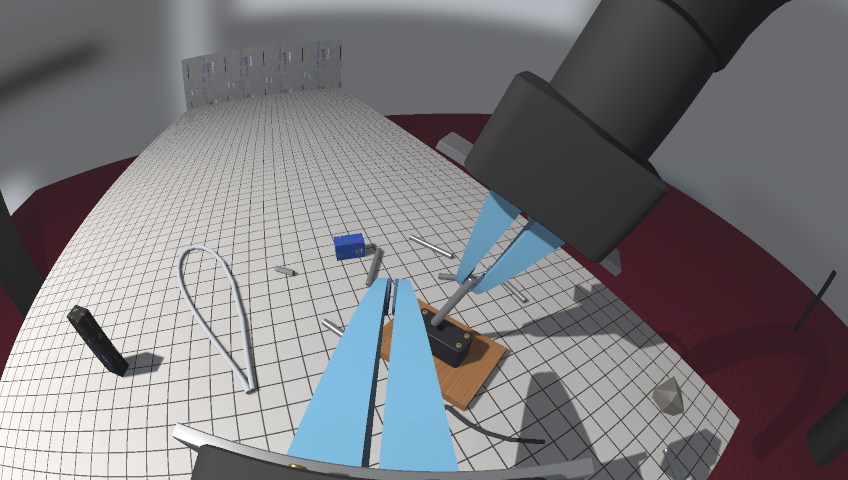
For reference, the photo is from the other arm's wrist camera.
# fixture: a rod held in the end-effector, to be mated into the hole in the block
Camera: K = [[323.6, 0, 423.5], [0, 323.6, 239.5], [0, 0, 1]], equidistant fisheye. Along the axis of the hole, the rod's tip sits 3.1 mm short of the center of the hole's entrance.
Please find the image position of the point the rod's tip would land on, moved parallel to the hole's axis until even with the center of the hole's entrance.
(434, 325)
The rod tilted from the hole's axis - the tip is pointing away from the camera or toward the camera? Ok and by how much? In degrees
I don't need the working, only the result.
Away, 7°
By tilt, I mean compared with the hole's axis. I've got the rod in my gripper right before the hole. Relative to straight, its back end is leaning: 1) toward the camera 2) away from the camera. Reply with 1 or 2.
1
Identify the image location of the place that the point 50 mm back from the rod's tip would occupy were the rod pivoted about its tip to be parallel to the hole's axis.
(440, 280)
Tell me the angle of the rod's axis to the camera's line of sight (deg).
39°
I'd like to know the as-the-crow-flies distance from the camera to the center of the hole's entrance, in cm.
28.9 cm
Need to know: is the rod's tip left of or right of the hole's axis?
Left
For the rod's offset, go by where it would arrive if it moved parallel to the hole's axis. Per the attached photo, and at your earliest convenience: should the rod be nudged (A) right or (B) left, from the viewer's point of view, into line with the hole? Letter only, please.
A
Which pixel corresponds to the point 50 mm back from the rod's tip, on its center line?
(461, 292)
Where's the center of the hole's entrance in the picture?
(441, 328)
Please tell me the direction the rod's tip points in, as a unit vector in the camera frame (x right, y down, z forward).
[-0.39, 0.65, 0.65]
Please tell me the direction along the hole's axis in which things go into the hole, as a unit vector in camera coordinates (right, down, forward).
[-0.07, 0.82, 0.56]
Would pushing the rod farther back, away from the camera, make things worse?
Yes
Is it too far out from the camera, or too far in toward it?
Too far out from the camera, 2.2 mm.
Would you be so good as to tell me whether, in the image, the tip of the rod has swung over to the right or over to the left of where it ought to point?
It has swung 20° over to the left.
